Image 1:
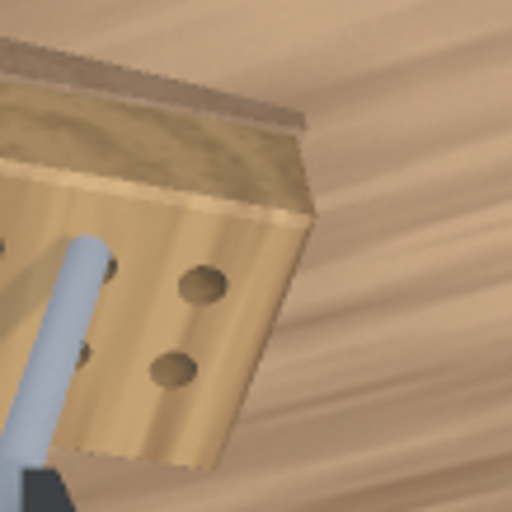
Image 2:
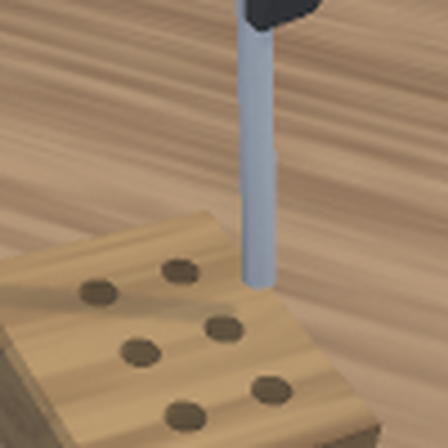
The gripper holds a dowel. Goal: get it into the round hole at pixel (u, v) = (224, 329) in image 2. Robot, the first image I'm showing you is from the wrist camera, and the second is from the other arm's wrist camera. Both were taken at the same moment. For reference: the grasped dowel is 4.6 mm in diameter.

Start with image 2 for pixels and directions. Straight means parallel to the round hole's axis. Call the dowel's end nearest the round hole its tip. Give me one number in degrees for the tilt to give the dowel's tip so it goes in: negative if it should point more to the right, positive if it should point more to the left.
+9°
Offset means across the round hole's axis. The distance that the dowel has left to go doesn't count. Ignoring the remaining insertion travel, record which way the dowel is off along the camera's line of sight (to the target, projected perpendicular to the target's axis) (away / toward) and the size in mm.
Away, 5 mm
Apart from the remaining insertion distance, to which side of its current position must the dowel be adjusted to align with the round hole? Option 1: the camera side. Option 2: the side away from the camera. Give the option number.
1
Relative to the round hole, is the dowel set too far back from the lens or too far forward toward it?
Too far back from the lens, 5 mm.
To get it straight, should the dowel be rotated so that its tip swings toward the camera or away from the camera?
Away from the camera
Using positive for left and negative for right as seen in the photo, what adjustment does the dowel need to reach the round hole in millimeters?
+4 mm
